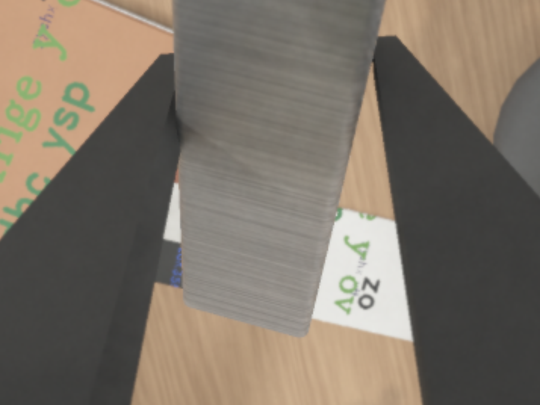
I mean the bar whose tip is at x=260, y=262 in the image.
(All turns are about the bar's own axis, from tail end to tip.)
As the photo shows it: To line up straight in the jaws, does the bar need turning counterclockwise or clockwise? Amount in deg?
16° counterclockwise

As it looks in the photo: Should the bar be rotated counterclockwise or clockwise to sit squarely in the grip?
Counterclockwise
